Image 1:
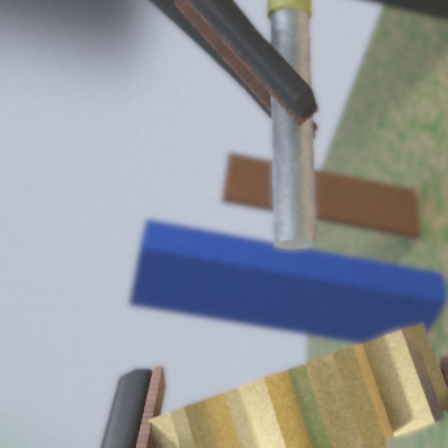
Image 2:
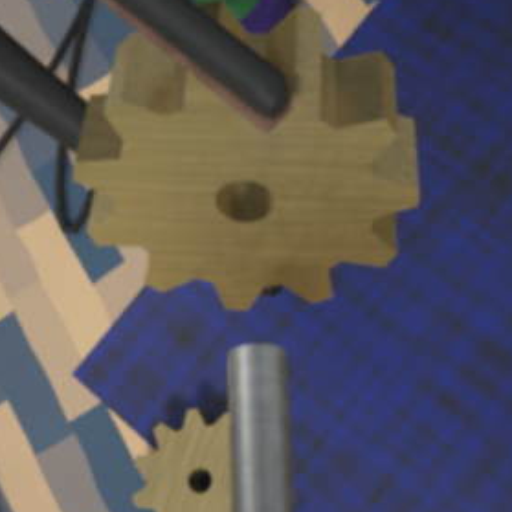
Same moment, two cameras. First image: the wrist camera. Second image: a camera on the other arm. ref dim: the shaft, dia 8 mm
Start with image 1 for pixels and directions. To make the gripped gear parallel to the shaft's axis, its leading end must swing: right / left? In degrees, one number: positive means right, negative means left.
17
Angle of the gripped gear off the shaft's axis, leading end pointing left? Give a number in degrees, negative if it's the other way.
17
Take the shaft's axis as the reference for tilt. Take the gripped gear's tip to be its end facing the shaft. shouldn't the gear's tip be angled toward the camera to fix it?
no
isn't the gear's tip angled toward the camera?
yes
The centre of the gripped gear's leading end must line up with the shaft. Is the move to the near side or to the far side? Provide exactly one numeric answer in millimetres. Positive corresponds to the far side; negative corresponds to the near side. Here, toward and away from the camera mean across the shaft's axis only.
0.9
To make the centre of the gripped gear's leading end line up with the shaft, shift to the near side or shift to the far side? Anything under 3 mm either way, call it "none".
none
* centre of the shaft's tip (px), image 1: (295, 244)
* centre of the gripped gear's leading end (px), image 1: (288, 370)
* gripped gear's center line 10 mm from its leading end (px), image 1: (307, 429)
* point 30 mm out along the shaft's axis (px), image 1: (299, 420)
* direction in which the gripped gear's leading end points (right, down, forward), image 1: [-0.32, -0.91, 0.27]
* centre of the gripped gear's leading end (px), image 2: (244, 201)
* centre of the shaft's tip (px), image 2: (257, 354)
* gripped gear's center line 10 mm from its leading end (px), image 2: (248, 153)
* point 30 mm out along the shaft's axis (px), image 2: (249, 158)
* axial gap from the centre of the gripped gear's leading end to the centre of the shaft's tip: 22.0 mm
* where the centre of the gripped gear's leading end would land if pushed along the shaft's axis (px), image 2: (249, 349)
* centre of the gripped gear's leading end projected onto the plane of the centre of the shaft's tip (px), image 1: (285, 243)
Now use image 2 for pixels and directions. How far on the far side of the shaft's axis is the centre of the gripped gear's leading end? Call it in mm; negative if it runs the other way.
-1.8
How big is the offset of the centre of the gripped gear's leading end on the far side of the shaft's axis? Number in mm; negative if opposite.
-1.8
